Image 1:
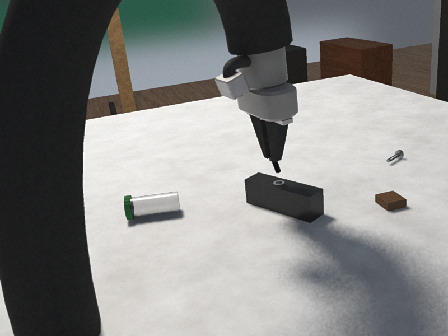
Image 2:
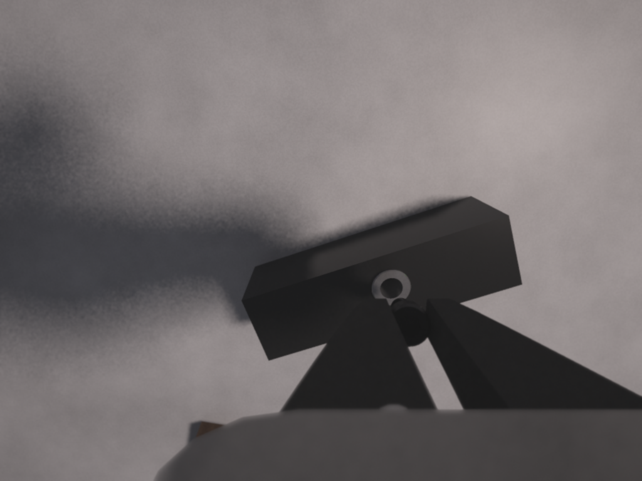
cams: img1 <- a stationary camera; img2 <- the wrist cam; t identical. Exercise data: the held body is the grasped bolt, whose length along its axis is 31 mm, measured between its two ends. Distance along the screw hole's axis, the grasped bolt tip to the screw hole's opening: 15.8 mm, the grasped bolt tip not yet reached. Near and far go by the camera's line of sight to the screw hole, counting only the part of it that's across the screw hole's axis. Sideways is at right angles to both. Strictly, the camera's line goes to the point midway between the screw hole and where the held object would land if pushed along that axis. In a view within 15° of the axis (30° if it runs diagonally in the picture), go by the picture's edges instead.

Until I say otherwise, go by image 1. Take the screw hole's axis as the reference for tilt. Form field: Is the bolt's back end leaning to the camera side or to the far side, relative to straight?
The back end leans 18° to the camera side.
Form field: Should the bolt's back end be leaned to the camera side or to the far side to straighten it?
The back end should be leaned 18° to the far side.
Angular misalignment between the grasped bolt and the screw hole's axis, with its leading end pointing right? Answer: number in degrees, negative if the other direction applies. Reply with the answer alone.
12
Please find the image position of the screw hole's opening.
(278, 182)
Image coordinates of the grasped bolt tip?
(278, 171)
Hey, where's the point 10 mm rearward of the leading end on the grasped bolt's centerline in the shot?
(276, 166)
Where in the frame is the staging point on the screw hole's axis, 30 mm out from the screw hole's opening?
(277, 162)
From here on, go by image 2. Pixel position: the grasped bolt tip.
(400, 308)
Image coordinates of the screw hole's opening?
(391, 288)
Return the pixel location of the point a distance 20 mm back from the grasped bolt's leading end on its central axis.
(405, 318)
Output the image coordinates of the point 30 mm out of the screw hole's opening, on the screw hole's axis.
(409, 328)
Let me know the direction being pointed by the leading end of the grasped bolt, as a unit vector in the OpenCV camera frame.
[0.14, 0.03, 0.99]
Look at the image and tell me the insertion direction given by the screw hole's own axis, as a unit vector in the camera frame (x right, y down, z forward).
[-0.01, -0.30, 0.95]
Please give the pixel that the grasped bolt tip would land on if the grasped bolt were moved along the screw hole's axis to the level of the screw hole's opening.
(392, 289)
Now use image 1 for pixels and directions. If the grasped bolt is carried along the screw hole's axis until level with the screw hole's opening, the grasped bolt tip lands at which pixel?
(279, 182)
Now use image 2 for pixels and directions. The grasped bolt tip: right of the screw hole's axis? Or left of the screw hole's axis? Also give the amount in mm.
0.3 mm right
